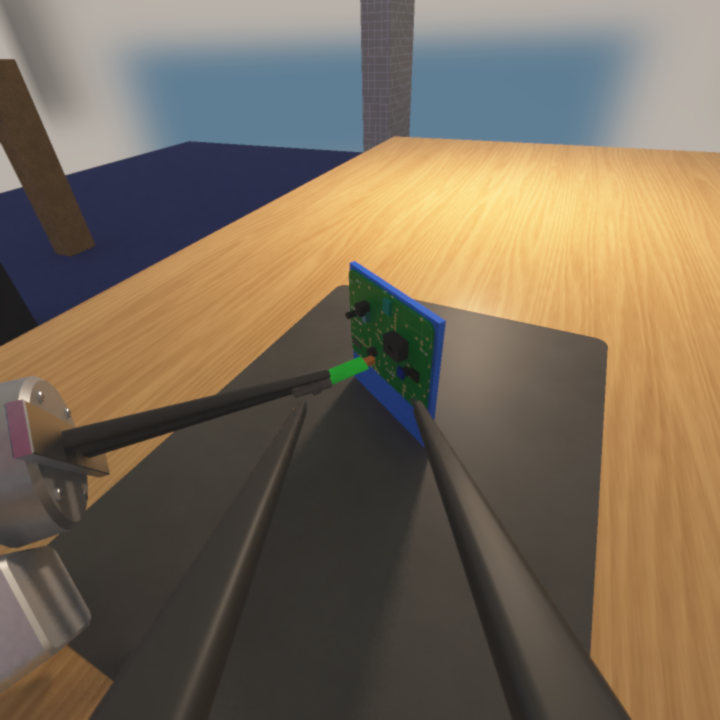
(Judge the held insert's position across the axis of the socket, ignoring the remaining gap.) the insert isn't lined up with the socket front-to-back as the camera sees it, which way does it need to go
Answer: forward, toward the camera
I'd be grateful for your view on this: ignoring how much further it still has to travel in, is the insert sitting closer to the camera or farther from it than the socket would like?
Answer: farther
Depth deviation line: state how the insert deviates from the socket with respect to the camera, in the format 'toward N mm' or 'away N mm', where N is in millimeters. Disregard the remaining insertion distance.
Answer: away 3.2 mm
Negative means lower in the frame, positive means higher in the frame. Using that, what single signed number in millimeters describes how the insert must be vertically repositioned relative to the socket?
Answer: +1.8 mm
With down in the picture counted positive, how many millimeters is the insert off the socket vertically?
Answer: 1.8 mm
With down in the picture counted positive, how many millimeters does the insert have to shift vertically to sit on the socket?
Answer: -1.8 mm
